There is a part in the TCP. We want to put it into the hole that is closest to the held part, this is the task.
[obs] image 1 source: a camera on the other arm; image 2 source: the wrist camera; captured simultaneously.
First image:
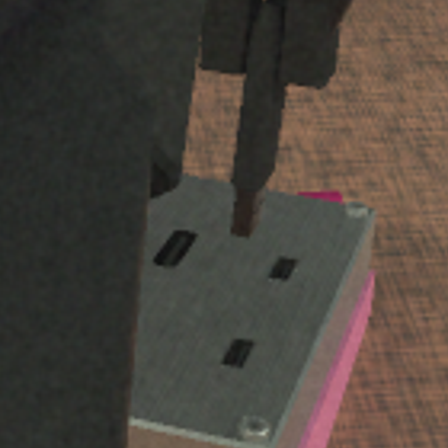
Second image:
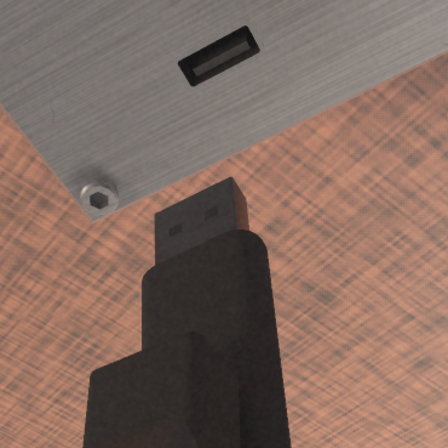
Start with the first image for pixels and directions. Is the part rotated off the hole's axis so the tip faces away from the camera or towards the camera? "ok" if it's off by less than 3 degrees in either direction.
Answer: ok
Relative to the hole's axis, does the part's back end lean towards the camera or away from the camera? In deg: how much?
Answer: away, 1 degree
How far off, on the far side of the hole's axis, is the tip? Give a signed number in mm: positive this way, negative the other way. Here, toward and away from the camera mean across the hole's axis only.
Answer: -3
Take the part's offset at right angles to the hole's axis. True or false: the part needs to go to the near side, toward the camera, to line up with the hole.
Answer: False
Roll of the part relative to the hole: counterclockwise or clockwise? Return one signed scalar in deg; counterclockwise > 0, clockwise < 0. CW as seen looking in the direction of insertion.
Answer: 0
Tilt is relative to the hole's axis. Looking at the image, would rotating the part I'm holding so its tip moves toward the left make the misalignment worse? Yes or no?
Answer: Yes
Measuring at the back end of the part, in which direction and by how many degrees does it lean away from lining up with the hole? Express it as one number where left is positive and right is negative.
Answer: -2°
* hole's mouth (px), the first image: (238, 352)
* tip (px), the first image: (246, 226)
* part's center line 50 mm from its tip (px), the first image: (276, 13)
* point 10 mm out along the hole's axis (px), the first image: (241, 316)
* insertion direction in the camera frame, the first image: [-0.12, 0.86, 0.50]
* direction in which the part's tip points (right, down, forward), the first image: [-0.16, 0.86, 0.48]
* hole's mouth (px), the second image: (218, 56)
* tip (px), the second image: (200, 206)
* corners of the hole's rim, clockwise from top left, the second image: (176, 62), (246, 24), (261, 51), (191, 87)
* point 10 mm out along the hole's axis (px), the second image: (219, 91)
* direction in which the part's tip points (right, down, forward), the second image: [-0.04, -0.80, 0.60]
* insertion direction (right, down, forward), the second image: [0.00, -0.78, 0.62]
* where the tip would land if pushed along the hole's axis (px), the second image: (200, 68)
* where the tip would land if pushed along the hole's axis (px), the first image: (235, 360)
